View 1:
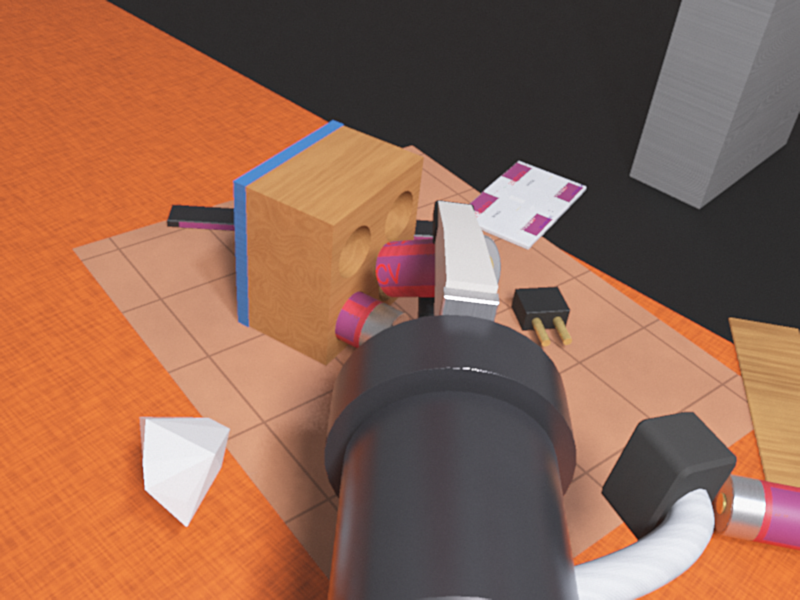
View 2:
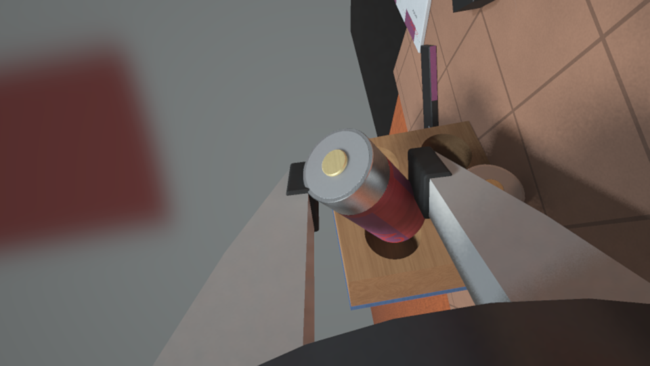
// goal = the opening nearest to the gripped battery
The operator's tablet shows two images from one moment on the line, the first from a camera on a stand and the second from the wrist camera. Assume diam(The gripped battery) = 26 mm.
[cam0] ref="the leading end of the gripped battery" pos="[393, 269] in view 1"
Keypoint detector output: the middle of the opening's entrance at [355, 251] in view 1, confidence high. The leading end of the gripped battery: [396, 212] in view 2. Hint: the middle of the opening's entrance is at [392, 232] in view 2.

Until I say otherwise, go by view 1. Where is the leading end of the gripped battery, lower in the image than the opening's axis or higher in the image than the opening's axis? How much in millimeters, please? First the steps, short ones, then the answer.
Leading end at [393, 269], opening at [355, 251]
Gap along the axis ≈ 21.5 mm
Pushed straight in, it lands at [354, 252]
Its miss has a component of 0.4 px toward the bottom of the picture
Scale that way ≈ 2.13 px/mm
Offset = 0.4 / 2.13 = 0.2 mm
Answer: 0.2 mm lower

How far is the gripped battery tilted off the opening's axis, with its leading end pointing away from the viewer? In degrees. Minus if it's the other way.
19

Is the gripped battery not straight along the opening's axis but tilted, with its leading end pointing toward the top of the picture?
no

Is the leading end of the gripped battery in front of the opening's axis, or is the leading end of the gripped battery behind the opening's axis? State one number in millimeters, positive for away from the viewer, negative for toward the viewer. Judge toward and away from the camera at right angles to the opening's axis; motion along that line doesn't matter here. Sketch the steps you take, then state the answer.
View 1: leading end at [393, 269], opening at [355, 251]
View 2: leading end at [396, 212], opening at [392, 232]
Let g be the gap along the axis, d the offset away from view 1's camera, and s the offset downward in view 1
s ≈ 0.2 mm
In view 1 it looks 19.3 mm out along the axis: 0.91 g + 0.43 d = 19.3
In view 2 it looks 8.5 mm out along the axis: 0.41 g + 0.87 d - 0.26 s = 8.5
Solving: g = 21.3 mm, d = -0.2 mm
Answer: -0.2

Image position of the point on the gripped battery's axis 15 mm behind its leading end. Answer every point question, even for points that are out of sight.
[419, 268]

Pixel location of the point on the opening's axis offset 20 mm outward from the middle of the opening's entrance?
[391, 268]

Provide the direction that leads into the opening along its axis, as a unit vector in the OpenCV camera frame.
[-0.85, -0.39, 0.36]

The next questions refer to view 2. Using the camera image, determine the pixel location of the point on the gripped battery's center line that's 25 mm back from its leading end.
[370, 191]

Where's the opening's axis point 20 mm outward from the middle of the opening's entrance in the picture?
[396, 213]

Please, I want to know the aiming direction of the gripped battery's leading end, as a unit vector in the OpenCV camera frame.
[0.55, 0.38, 0.75]

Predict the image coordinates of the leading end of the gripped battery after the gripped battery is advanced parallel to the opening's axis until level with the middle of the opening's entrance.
[392, 233]

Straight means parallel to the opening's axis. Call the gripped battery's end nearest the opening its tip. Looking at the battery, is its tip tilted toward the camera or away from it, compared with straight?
away

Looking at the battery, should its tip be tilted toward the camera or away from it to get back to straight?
toward
